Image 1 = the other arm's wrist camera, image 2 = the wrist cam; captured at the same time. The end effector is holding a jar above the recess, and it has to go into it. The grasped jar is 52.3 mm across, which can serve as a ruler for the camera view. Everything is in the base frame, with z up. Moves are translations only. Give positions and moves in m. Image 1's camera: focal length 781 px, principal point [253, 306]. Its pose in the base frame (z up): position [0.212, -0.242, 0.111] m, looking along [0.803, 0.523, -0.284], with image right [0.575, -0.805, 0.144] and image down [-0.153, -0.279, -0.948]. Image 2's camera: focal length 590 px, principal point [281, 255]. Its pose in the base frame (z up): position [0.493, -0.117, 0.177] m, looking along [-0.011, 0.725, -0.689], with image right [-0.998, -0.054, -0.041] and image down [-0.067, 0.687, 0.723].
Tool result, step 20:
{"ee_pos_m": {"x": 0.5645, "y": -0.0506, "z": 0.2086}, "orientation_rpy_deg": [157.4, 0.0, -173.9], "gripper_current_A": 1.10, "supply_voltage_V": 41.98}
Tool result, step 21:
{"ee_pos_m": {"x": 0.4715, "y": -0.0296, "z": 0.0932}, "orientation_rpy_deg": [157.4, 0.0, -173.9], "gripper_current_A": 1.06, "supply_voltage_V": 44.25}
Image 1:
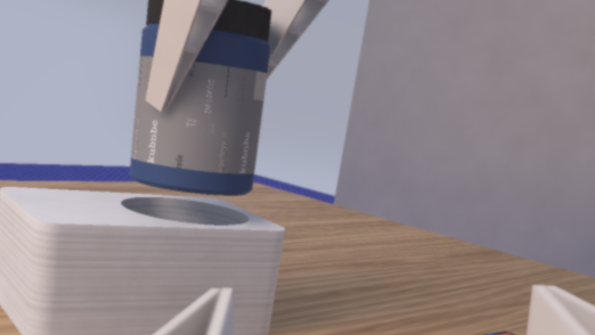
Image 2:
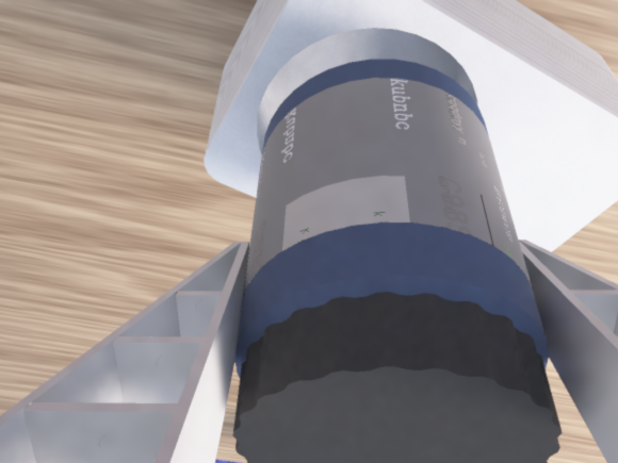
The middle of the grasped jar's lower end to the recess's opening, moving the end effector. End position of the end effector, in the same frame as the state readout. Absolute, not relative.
{"x": 0.4722, "y": -0.0279, "z": 0.0823}

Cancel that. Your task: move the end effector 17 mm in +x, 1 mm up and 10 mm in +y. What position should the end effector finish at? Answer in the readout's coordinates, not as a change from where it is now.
{"x": 0.4885, "y": -0.0196, "z": 0.0942}

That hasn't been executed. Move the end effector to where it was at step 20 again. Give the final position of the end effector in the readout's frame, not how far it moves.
{"x": 0.5645, "y": -0.0506, "z": 0.2086}
